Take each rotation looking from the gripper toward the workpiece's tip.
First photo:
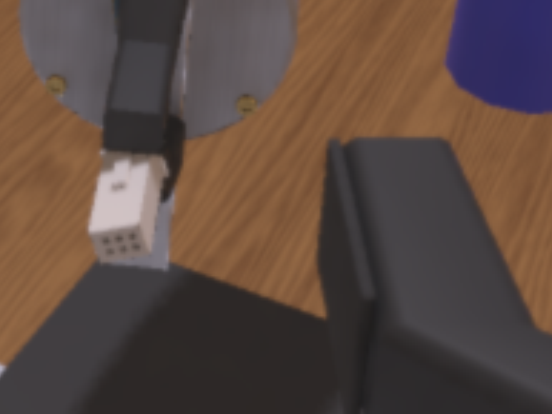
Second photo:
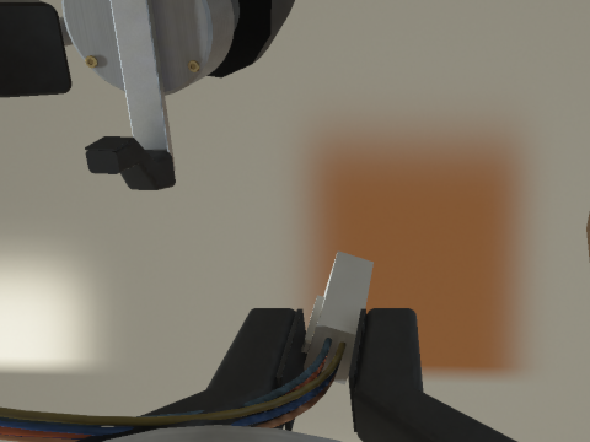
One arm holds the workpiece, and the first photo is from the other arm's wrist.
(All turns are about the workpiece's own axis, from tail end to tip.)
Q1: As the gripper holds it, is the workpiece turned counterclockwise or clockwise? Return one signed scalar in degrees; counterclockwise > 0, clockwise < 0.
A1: -20.3
